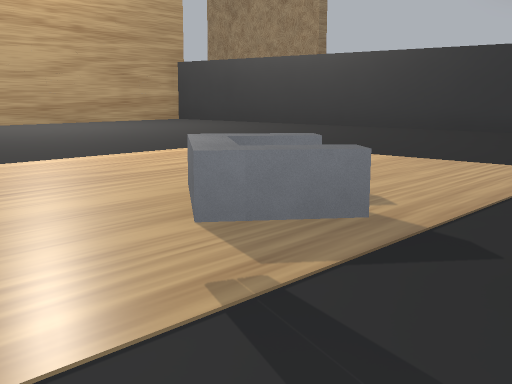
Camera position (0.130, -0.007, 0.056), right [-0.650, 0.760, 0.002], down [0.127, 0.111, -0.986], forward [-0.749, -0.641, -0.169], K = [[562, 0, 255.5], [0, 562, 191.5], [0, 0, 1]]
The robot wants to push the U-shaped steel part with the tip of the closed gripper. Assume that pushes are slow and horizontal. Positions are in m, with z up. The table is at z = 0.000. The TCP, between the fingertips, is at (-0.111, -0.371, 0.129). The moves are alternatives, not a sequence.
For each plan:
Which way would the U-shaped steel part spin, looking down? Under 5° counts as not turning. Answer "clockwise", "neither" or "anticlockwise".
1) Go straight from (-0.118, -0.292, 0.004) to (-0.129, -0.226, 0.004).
clockwise
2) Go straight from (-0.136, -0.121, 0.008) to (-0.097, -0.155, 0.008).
clockwise
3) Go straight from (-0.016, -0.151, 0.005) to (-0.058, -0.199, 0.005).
clockwise
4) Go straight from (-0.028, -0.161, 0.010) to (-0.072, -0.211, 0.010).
clockwise
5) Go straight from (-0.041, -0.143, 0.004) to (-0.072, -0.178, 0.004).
neither
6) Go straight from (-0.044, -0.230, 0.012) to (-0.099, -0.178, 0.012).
anticlockwise
